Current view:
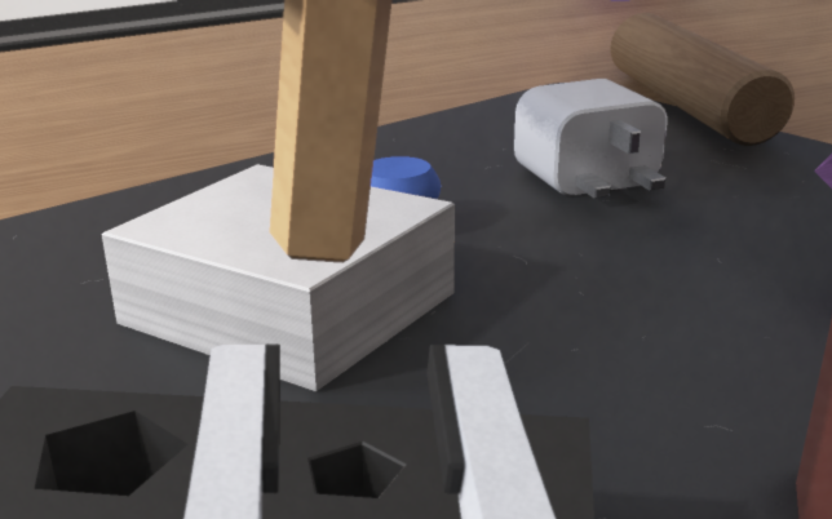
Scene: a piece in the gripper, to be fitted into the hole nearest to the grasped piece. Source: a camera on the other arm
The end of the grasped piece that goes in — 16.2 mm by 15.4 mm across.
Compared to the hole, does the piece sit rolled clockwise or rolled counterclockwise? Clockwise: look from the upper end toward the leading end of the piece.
counterclockwise
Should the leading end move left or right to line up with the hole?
right
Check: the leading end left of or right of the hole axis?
left
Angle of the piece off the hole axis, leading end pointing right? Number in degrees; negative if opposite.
-8.1
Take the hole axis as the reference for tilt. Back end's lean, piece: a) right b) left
a
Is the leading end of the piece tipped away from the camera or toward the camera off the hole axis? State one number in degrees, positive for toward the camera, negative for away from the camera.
0.8
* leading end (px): (316,248)
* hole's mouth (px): (353,470)
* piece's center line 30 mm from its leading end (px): (333,65)
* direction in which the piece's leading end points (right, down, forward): [-0.08, 0.87, 0.48]
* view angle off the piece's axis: 68.3°
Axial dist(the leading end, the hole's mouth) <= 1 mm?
no
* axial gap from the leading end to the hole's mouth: 45.2 mm
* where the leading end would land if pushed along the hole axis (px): (330,469)
